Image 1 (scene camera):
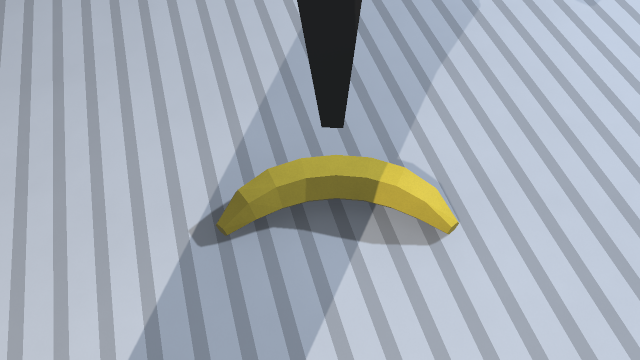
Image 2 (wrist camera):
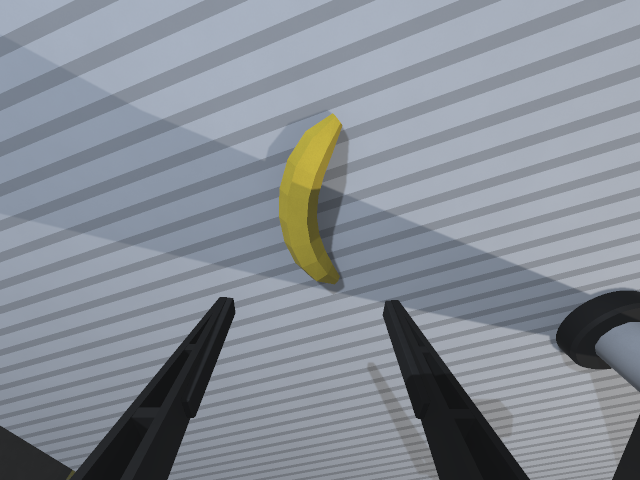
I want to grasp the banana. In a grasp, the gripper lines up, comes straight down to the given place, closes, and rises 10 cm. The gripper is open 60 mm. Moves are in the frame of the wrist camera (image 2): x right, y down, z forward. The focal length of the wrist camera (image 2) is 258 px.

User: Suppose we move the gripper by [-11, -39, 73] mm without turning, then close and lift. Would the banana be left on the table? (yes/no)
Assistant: yes

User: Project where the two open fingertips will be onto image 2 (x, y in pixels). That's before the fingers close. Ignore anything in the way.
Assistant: [253, 220] and [341, 223]

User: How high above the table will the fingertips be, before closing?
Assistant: 28 mm

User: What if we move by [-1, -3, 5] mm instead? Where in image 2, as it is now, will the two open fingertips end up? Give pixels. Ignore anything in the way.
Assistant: [236, 295] and [377, 297]

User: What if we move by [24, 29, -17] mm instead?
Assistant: [288, 405] and [465, 406]

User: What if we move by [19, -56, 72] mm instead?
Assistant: [297, 196] and [384, 199]

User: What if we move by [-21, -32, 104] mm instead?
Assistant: [251, 232] and [325, 234]

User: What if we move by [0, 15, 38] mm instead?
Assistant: [257, 315] and [366, 316]

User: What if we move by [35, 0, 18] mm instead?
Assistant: [321, 295] and [446, 297]

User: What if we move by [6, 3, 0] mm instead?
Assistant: [249, 312] and [397, 314]
